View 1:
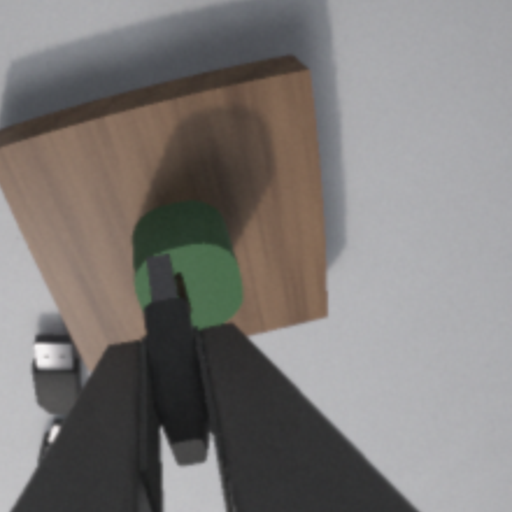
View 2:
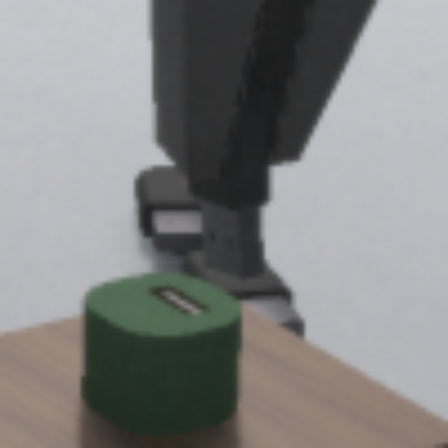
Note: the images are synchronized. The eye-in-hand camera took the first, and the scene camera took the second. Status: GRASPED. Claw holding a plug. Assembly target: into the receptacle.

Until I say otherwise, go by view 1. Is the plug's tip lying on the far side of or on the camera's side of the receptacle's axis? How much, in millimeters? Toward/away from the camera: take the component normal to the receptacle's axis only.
Camera's side, 14.5 mm
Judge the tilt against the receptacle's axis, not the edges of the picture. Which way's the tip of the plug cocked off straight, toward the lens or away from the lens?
Toward
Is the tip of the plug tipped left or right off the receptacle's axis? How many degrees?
Left, 1°
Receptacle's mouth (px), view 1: (176, 295)
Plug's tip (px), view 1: (162, 275)
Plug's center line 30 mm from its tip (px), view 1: (183, 415)
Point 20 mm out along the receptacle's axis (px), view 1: (186, 361)
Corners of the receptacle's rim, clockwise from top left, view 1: (159, 276), (181, 271), (192, 312), (171, 317)
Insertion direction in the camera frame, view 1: [-0.05, -0.62, 0.79]
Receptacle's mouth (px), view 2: (178, 299)
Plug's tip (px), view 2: (234, 271)
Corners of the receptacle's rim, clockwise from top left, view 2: (145, 290), (169, 284), (212, 309), (187, 315)
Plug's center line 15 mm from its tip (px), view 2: (229, 182)
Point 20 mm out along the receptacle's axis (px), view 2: (182, 188)
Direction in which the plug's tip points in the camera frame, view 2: [0.06, 0.97, 0.25]
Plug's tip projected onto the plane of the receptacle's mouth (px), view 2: (232, 329)
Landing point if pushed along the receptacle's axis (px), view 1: (158, 244)
